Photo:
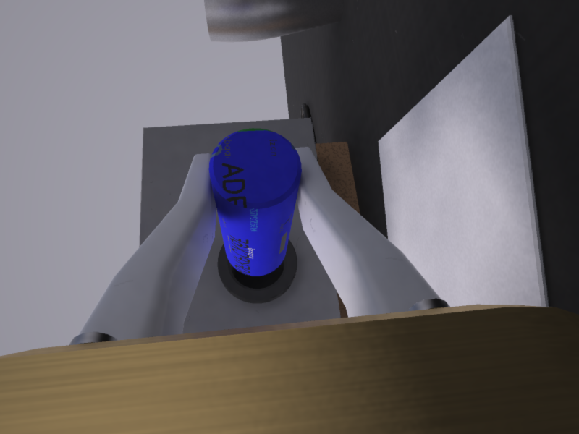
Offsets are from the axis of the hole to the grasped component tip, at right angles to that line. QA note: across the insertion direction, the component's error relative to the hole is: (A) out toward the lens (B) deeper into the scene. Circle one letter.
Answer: A

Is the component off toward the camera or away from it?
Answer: toward

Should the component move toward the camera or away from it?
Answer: away

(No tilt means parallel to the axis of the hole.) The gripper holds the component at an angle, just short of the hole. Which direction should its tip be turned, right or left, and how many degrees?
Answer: Right, 1.9 degrees
